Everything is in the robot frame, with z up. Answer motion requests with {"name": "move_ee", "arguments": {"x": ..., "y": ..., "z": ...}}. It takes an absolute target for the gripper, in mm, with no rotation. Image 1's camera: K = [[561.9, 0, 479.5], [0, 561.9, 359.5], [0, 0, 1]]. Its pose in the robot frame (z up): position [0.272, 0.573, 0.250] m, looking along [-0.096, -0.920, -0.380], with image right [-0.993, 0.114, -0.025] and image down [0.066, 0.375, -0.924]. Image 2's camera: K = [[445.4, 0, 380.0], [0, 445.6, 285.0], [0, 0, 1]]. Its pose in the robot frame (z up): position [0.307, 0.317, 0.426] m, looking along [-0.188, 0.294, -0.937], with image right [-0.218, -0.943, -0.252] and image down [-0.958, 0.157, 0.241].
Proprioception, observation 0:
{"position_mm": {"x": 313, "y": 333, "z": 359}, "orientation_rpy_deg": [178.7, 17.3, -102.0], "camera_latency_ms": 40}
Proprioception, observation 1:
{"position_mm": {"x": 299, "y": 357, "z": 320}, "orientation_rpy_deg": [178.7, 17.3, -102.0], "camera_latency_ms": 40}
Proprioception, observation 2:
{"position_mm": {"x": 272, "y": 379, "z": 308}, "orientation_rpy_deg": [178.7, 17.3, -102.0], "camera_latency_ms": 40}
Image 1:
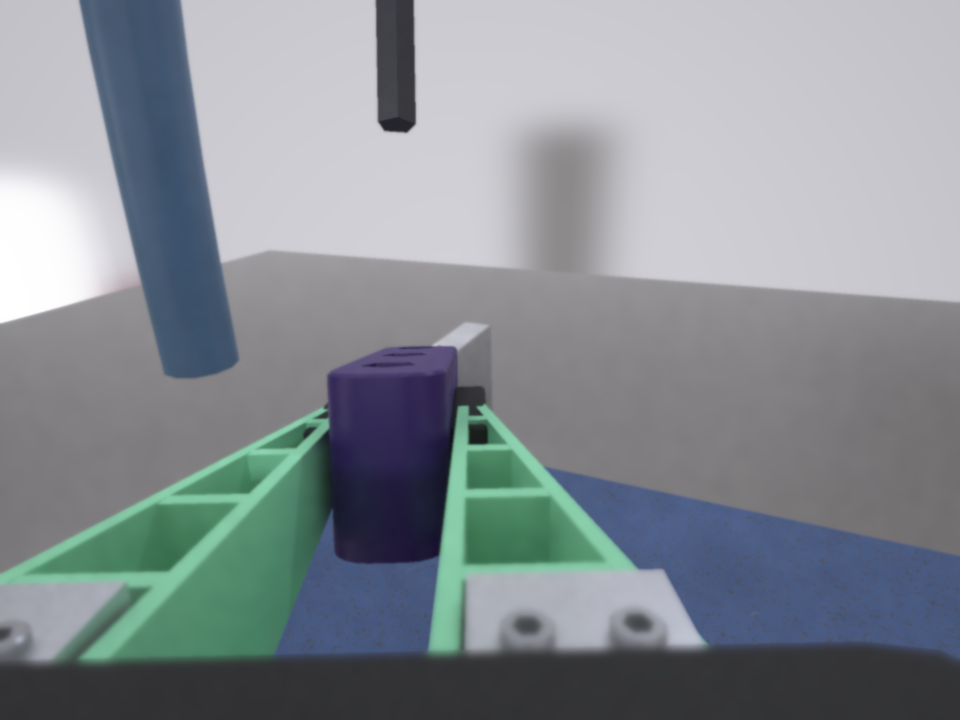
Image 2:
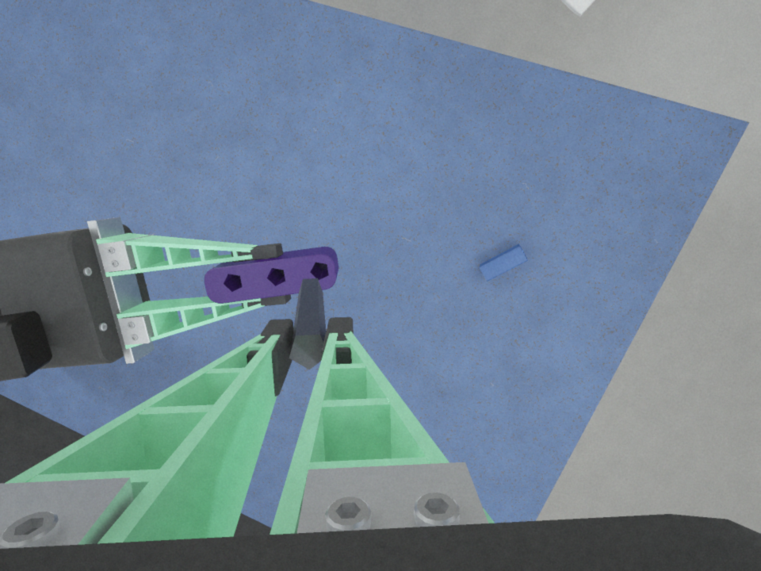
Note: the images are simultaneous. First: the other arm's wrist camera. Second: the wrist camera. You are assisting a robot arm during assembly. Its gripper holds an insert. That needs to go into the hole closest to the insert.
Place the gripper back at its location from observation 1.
{"name": "move_ee", "arguments": {"x": 299, "y": 357, "z": 320}}
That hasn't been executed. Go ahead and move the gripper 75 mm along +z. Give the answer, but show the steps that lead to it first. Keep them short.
Now at {"x": 272, "y": 379, "z": 308}
Move by {"x": 0, "y": 0, "z": 75}
x: 272 + 0 = 272
y: 379 + 0 = 379
z: 308 + 75 = 383
Final answer: {"name": "move_ee", "arguments": {"x": 272, "y": 379, "z": 383}}
